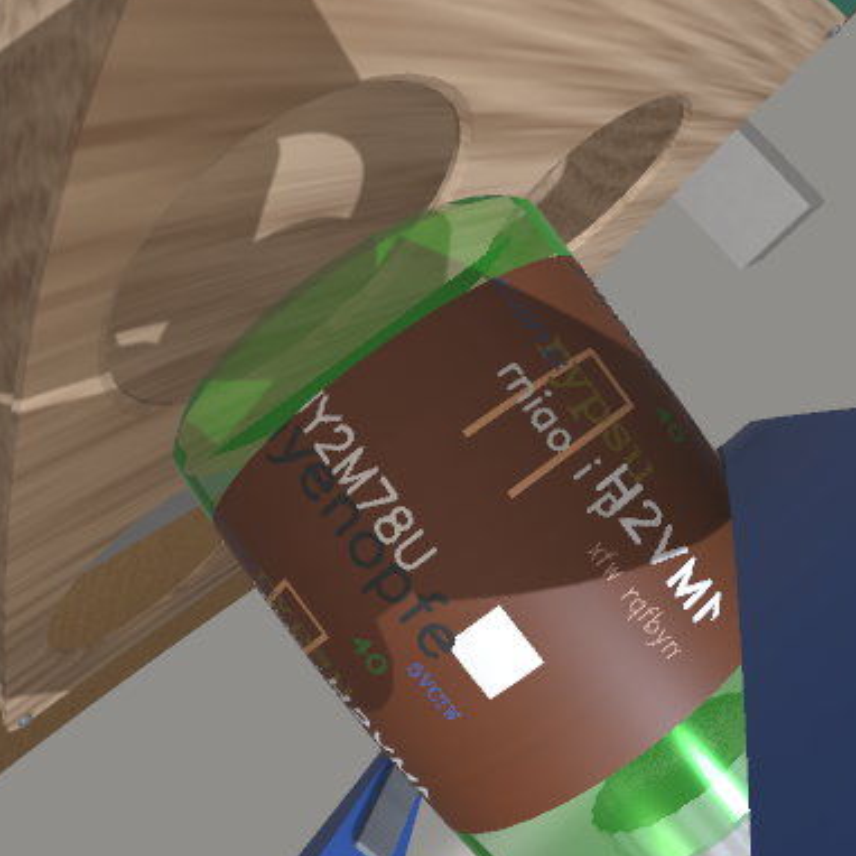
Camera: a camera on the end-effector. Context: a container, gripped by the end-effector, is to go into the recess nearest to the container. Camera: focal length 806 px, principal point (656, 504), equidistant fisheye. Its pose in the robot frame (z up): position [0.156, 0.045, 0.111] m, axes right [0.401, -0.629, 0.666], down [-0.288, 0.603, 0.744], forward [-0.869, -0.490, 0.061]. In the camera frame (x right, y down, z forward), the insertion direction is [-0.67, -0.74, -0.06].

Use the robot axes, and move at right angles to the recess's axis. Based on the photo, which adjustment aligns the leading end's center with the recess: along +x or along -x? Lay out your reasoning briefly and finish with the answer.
Move right ≈ 0.5 mm, along [0.36, -0.93, 0.00]
Move to the far side ≈ 1.3 mm, along [-0.93, -0.36, 0.00]
x: 0.5 × 0.36 + 1.3 × -0.93 = -1.0 mm
=> -x
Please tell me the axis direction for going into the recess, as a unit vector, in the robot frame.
[0.00, 0.00, -1.00]
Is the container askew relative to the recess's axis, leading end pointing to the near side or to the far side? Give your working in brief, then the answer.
If it were straight, the container would be seen about 70° from end-on
It's seen about 74° from end-on
Its back end leans 74 - 70 = 4° to the far side, so its leading end points to the near side
=> Near side
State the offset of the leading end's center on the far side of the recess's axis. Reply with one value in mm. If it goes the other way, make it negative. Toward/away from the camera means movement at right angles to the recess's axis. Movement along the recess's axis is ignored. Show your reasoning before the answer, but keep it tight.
Leading end at (352, 331), recess at (297, 260)
Gap along the axis ≈ 15.1 mm
Pushed straight in, it lands at (292, 259)
Its miss has a component of 3.8 px to the near side
Scale that way ≈ 2.94 px/mm
Offset = 3.8 / 2.94 = 1.3 mm
=> -1.3
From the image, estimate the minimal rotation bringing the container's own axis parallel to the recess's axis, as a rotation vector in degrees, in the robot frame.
[3, 6, 0]
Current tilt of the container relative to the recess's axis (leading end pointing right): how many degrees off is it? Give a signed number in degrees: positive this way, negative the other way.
+5
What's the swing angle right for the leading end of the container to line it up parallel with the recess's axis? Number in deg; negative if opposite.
-5
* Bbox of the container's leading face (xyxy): [177, 195, 518, 456]
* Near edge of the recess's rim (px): (222, 166)
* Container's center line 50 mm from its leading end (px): (561, 618)
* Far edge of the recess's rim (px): (344, 318)
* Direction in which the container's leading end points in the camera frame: [-0.59, -0.80, -0.12]
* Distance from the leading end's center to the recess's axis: 1.4 mm
